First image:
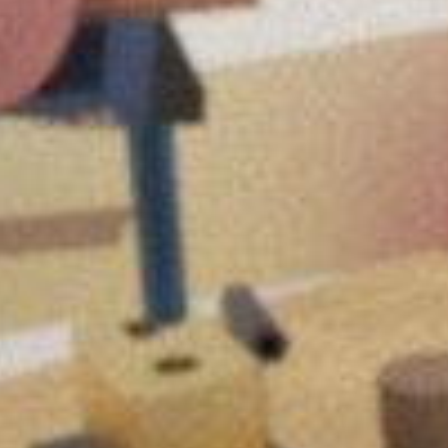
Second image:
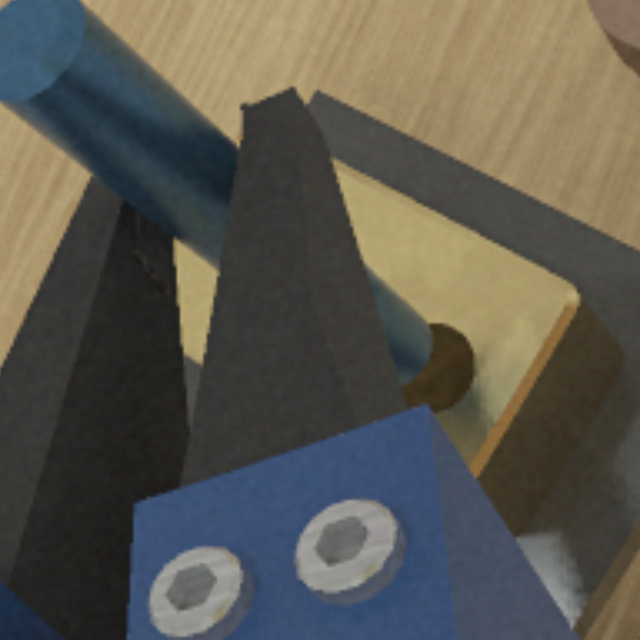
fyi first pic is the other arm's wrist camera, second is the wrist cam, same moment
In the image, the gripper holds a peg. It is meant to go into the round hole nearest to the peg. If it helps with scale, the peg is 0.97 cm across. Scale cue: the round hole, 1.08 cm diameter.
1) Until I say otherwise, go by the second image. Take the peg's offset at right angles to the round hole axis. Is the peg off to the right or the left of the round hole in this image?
The left
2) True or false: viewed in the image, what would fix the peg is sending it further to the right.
True
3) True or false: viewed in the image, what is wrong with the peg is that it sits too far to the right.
False
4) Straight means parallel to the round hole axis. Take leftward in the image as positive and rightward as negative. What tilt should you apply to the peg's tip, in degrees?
4°
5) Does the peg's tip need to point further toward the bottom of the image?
No
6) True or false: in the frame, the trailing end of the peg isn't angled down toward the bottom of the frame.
True
